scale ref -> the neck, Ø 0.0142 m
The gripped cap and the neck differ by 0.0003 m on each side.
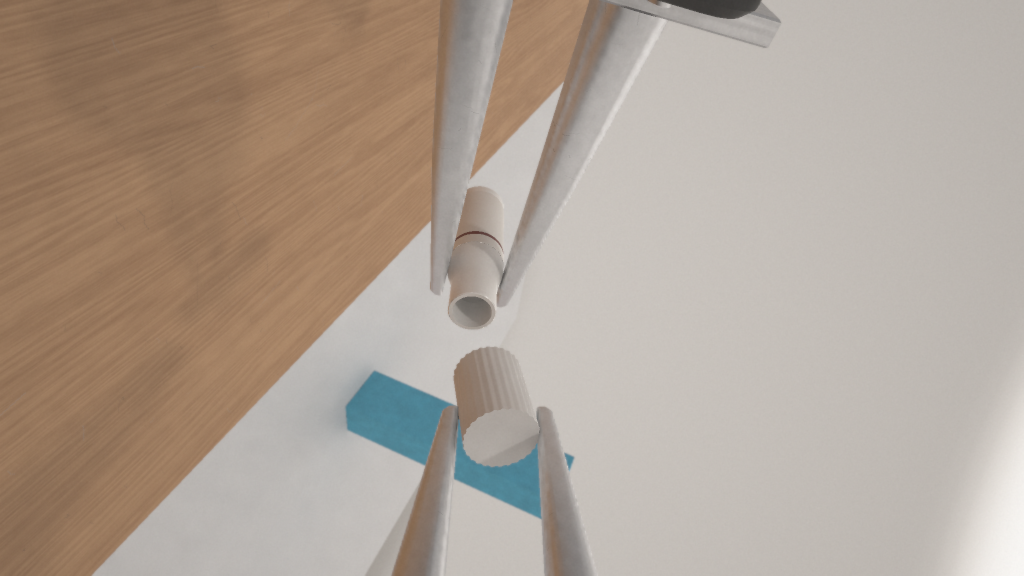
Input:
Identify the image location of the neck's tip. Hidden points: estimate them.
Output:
(472, 312)

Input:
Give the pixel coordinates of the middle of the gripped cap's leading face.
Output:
(487, 374)

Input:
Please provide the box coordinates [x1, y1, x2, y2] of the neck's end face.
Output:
[447, 292, 496, 330]

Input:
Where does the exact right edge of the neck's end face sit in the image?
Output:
(496, 313)

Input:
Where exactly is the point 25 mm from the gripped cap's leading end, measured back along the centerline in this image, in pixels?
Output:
(501, 438)

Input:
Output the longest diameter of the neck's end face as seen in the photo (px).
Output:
49 px

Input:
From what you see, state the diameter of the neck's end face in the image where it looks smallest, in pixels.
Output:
37 px

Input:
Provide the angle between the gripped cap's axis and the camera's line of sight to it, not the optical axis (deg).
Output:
39.1 degrees

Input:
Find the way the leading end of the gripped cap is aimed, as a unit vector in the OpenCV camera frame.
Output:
[-0.18, -0.49, 0.85]

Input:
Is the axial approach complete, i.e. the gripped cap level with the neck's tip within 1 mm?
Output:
No

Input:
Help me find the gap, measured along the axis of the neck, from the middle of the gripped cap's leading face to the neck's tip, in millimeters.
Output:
15.2 mm

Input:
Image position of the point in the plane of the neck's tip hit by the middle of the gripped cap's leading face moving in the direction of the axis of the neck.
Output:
(488, 337)

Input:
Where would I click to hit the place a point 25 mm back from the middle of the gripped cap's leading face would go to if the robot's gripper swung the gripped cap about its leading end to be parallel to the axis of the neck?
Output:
(484, 447)

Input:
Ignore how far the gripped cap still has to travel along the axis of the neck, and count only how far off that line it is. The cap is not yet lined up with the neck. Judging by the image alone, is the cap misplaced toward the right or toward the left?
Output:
Toward the right

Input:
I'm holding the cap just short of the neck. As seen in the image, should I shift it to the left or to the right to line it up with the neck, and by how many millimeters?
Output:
To the left, 5.3 mm

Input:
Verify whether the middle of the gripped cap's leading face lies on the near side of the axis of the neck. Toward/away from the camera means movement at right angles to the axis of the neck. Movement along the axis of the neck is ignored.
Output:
No

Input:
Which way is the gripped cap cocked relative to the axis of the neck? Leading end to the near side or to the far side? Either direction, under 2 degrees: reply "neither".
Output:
Far side
